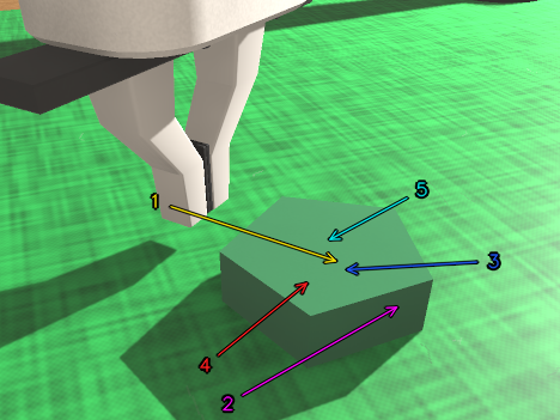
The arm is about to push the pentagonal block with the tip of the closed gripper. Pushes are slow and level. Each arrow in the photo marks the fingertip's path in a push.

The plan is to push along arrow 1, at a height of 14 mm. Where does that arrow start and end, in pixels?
From (170, 206) to (335, 260)

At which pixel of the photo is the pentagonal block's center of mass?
(325, 270)

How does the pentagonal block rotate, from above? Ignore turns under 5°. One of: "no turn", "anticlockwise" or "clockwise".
no turn
